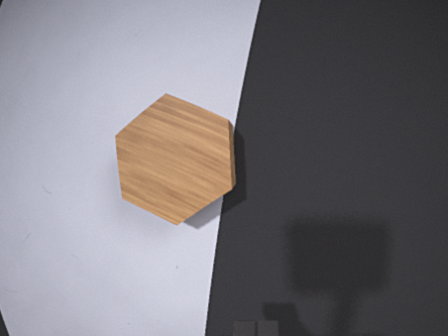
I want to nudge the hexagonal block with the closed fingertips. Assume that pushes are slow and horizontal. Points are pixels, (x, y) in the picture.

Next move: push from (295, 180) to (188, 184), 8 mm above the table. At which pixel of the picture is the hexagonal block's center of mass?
(176, 158)

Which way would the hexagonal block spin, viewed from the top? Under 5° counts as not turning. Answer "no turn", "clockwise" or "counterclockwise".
clockwise
